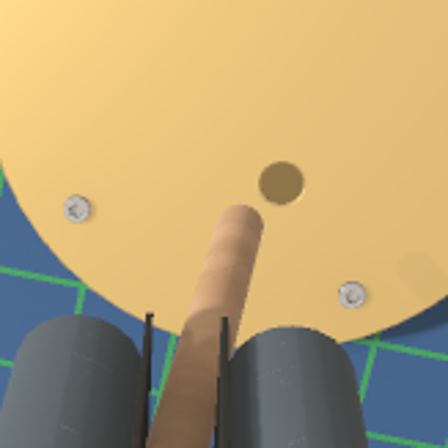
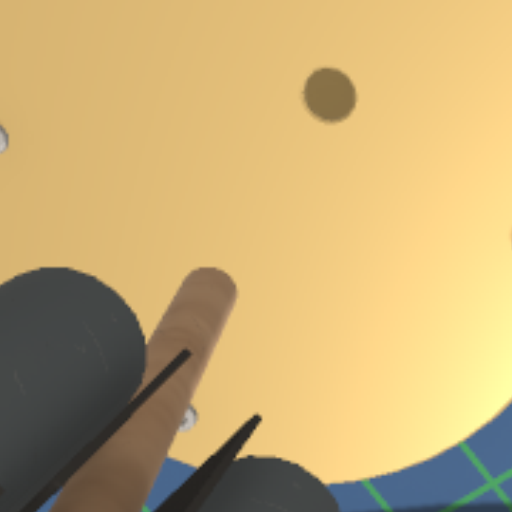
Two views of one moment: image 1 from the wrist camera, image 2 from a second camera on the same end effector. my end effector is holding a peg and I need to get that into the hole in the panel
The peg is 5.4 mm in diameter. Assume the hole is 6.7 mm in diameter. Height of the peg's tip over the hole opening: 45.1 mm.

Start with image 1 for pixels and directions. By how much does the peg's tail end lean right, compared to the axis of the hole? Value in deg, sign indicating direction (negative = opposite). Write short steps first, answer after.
Tip at [240, 224]
30 mm back along its center line: [204, 352]
If it were straight, that would be at [247, 316]
The difference has a component of 42.3 px left
At about 10.35 px/mm, that's 42.3 / 10.35 = 4.1 mm
Its tail end leans asin(4.1 / 30) = 8° that way, so its tip points right
Answer: -8
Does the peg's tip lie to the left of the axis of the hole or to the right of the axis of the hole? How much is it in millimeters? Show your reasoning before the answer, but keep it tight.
Tip at [240, 224], hole at [282, 184]
Gap along the axis ≈ 45.1 mm
Pushed straight in, it lands at [234, 138]
Its miss has a component of 49.2 px left
Scale that way ≈ 6.58 px/mm
Offset = 49.2 / 6.58 = 7.5 mm
Answer: Left, 7.5 mm
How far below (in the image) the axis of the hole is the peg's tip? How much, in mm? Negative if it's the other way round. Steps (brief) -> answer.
Tip at [240, 224], hole at [282, 184]
Gap along the axis ≈ 45.1 mm
Pushed straight in, it lands at [234, 138]
Its miss has a component of 45.4 px toward the top of the picture
Scale that way ≈ 6.32 px/mm
Offset = 45.4 / 6.32 = 7.2 mm
Answer: -7.2
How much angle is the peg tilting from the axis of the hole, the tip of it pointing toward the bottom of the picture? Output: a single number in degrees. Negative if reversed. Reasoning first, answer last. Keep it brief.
Tip at [240, 224]
30 mm back along its center line: [204, 352]
If it were straight, that would be at [247, 316]
The difference has a component of 39.1 px toward the bottom of the picture
At about 9.58 px/mm, that's 39.1 / 9.58 = 4.1 mm
Its tail end leans asin(4.1 / 30) = 8° that way, so its tip points toward the top of the picture
Answer: -8
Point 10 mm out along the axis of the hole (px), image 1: [285, 202]
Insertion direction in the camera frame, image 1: [0.05, -0.27, 0.96]
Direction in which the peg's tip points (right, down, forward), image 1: [0.19, -0.39, 0.90]
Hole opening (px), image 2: [328, 95]
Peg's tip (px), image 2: [209, 292]
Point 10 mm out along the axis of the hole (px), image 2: [304, 112]
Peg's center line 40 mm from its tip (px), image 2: [111, 483]
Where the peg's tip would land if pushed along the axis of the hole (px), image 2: [336, 174]
